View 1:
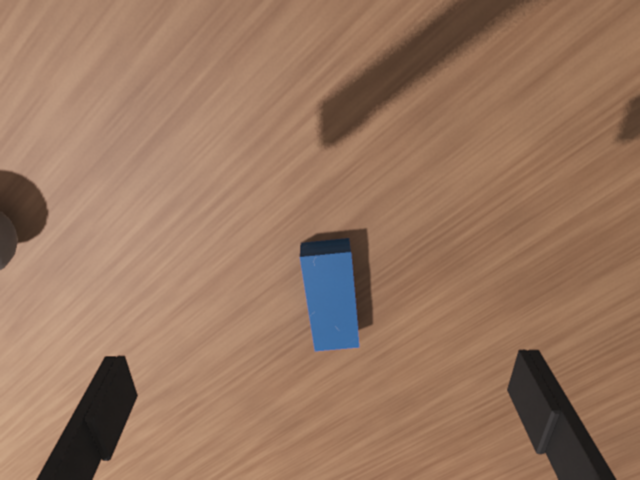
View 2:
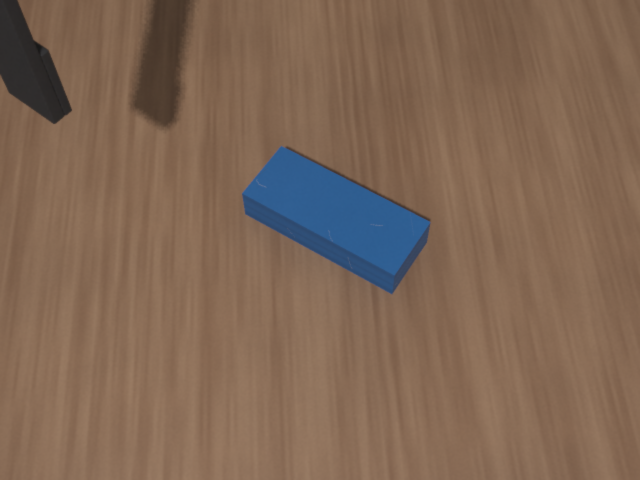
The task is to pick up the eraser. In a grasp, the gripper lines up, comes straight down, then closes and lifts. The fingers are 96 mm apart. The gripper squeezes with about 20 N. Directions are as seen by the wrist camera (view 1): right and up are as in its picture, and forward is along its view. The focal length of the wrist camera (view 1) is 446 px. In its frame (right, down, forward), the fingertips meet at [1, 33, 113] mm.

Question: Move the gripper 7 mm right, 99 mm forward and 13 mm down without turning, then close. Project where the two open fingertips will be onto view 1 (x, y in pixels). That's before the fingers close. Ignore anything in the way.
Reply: [235, 340] and [437, 337]

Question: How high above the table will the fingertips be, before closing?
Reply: 6 mm

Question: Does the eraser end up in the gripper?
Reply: Yes
